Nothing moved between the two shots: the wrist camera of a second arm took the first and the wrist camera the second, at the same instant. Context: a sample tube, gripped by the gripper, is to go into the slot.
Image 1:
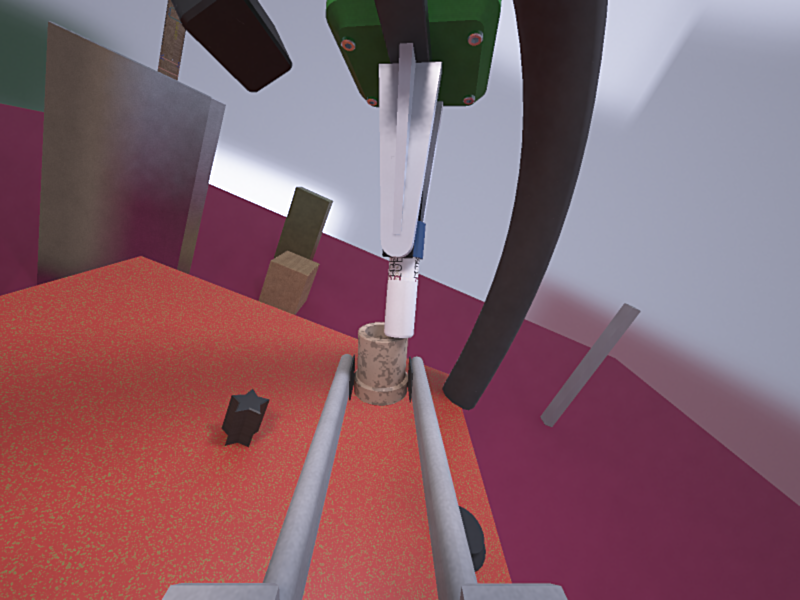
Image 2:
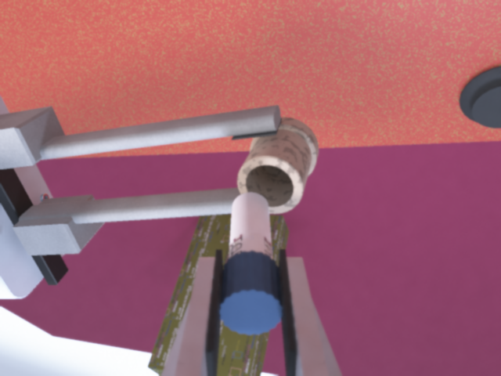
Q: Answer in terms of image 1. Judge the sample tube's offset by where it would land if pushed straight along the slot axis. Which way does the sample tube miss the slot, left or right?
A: right
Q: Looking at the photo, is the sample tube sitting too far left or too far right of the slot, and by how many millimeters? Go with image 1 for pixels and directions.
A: Too far right, 6 mm
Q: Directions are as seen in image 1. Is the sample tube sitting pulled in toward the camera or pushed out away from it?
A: Pulled in toward the camera, 7 mm.
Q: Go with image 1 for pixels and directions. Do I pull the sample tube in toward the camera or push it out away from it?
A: Push it out away from the camera, 7 mm.
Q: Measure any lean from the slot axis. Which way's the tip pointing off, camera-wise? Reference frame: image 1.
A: Toward the camera.
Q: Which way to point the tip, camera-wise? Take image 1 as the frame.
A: Away from the camera.
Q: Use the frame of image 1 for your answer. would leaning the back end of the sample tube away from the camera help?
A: no
